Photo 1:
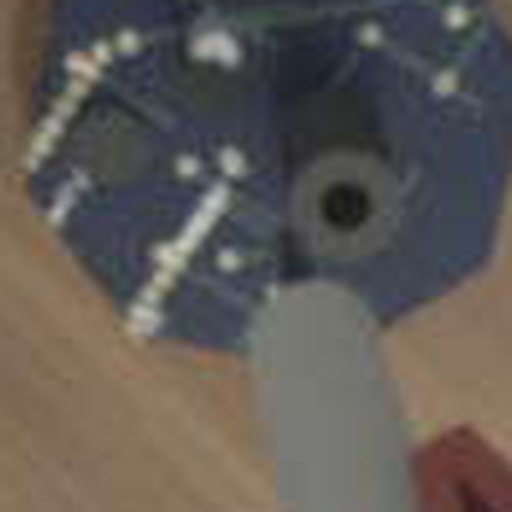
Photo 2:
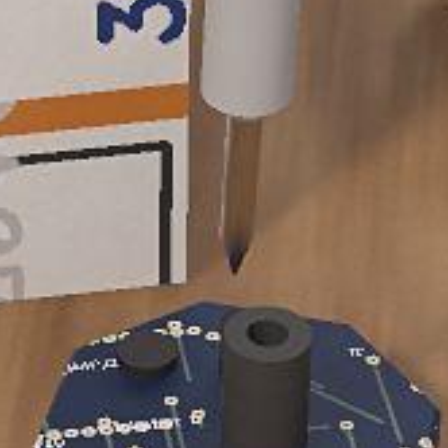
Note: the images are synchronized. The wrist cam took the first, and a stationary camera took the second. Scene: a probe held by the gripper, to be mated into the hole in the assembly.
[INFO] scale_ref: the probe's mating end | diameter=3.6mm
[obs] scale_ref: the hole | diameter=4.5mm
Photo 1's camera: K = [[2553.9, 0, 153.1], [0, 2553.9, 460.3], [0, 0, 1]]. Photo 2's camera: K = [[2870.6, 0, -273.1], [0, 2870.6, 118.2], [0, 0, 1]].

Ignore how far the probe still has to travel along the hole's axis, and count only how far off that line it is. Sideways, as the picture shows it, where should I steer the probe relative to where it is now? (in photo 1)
Further right
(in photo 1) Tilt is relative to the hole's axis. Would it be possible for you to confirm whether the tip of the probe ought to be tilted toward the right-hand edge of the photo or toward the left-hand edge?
It ought to be tilted toward the right-hand edge.
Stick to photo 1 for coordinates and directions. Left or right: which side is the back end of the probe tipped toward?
Right
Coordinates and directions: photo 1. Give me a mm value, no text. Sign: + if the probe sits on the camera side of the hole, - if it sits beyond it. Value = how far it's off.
1
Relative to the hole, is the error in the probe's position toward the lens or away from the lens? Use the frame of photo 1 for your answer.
Toward the lens
